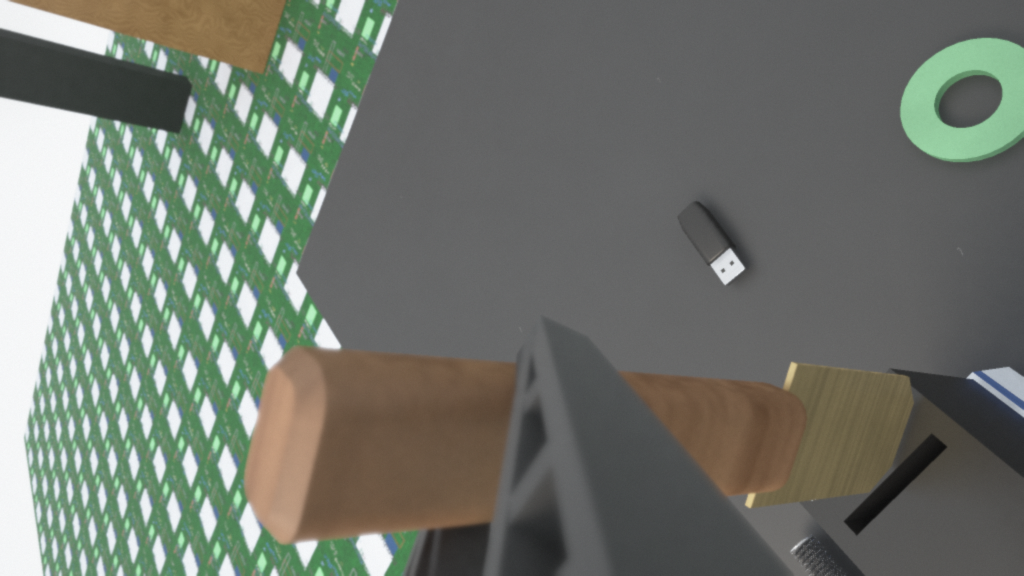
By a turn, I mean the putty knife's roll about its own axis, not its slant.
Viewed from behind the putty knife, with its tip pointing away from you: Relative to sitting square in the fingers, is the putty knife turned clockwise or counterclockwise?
counterclockwise
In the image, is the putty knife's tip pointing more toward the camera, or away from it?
away
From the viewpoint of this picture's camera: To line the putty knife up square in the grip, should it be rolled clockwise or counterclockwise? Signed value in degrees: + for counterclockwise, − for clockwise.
-22
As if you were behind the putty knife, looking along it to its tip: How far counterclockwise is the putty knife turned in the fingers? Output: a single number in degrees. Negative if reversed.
22
